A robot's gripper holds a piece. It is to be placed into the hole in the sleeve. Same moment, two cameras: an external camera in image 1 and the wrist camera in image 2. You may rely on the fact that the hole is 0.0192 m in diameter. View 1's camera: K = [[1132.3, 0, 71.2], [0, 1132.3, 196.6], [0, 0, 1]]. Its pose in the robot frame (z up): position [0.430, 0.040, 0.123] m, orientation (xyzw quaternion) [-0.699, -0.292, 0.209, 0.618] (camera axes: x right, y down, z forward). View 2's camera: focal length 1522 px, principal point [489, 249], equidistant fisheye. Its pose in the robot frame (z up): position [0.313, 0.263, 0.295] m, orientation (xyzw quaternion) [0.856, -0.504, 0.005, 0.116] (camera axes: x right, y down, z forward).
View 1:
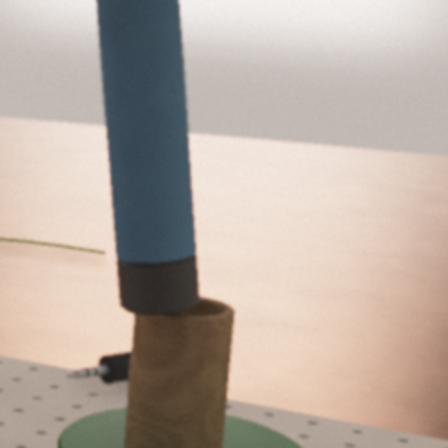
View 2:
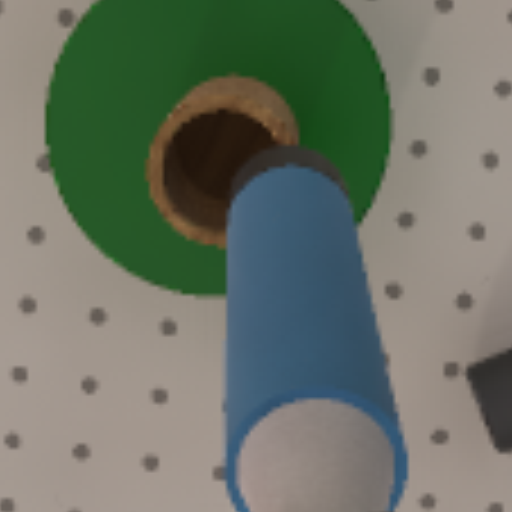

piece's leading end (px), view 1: [160, 306]
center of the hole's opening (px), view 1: [185, 304]
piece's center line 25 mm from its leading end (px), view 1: [152, 199]
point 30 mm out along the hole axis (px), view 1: [195, 180]
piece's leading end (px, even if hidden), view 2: [288, 201]
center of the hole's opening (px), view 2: [223, 171]
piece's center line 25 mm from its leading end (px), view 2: [293, 256]
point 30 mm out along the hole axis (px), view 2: [213, 202]
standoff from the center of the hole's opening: 1.4 mm
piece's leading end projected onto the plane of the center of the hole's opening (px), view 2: [288, 199]
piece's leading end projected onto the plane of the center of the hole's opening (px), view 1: [159, 312]

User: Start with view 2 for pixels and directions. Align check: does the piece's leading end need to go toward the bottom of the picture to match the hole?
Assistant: no

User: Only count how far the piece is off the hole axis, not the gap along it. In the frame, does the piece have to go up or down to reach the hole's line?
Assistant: It has to go up in the frame.

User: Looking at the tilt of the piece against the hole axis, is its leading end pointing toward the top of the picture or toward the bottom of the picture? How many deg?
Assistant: 8.5° up

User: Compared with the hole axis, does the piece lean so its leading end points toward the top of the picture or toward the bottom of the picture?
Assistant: up

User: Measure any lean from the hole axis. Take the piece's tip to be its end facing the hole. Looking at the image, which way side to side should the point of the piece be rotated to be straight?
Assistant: Right

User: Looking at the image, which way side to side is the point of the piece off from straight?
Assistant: Left

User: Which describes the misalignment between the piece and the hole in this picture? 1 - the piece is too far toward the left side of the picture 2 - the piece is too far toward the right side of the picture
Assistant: 2

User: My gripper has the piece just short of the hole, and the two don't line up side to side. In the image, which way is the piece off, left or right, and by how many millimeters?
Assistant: Right, 10.1 mm

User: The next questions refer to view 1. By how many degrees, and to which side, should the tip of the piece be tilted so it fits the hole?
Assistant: 8.6° to the left

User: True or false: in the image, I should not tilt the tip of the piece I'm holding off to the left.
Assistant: False

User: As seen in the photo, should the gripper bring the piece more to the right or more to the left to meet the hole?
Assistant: It should bring it more to the right.
